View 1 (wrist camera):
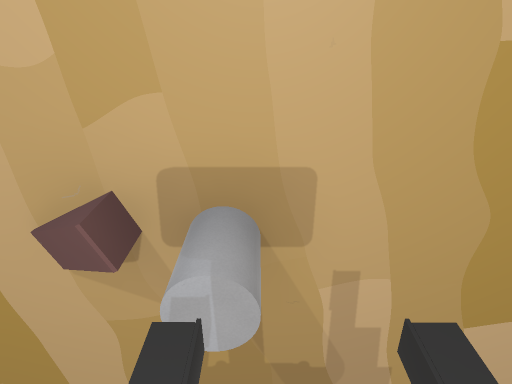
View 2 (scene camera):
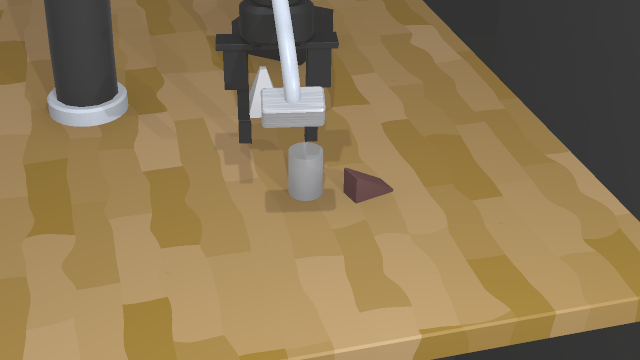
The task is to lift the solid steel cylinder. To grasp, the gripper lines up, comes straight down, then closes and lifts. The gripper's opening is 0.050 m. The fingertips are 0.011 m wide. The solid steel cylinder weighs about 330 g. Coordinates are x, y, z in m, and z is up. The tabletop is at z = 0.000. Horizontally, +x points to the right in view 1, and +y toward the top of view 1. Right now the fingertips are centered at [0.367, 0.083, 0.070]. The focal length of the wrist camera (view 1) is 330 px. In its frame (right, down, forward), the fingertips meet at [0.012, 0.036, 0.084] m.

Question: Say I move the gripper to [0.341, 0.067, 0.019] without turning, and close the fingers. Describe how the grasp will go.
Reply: It's held firmly, and lifts cleanly.
